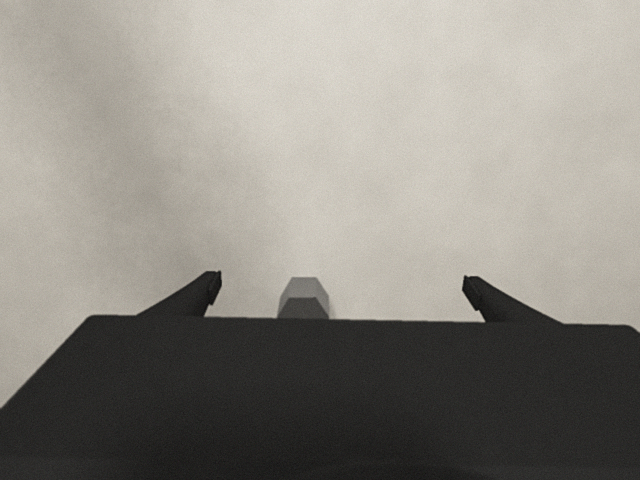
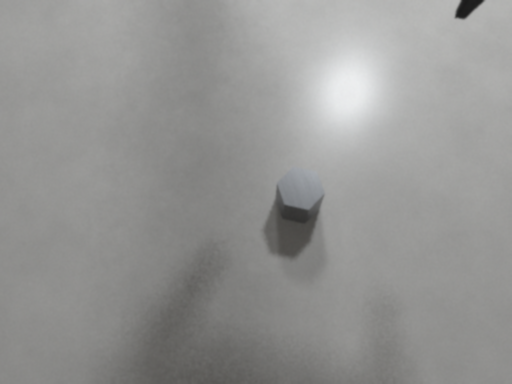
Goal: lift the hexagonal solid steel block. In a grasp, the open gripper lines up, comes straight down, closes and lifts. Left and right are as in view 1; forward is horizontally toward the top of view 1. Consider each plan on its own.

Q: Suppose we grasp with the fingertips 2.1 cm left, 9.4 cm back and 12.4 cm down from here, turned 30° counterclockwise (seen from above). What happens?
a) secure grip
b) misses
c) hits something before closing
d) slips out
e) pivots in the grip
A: a

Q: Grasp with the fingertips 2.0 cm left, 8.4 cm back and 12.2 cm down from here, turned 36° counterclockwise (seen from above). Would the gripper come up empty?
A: No

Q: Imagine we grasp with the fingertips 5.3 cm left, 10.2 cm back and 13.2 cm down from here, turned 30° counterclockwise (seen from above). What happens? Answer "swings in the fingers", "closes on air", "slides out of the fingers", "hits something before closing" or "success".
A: hits something before closing
